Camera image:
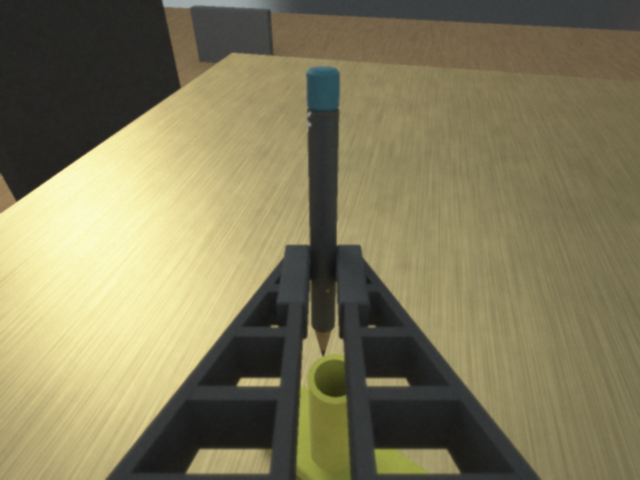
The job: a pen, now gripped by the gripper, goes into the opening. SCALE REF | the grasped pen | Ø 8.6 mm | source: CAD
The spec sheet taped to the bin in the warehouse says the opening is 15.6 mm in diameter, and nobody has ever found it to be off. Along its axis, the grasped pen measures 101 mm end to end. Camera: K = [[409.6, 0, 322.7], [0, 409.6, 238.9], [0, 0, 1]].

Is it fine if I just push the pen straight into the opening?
No. Tilt the pen's top 8° toward the camera, pivoting on its bottom. Shift the pen 4.6 mm right and 7.3 mm toward the camera. Then slide it straight in.
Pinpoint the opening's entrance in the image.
(335, 377)
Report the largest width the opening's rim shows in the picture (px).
42 px
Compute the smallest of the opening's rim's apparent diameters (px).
38 px
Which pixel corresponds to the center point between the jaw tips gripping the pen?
(323, 260)
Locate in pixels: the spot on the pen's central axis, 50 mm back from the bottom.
(323, 242)
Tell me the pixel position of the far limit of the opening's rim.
(335, 359)
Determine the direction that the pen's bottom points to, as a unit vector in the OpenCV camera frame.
[0.00, 0.86, 0.52]
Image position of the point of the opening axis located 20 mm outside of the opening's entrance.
(336, 344)
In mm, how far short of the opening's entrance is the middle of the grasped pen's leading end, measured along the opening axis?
2.8 mm
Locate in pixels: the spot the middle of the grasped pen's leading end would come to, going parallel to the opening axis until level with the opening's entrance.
(323, 360)
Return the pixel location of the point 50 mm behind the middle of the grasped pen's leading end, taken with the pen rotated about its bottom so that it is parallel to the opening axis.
(324, 256)
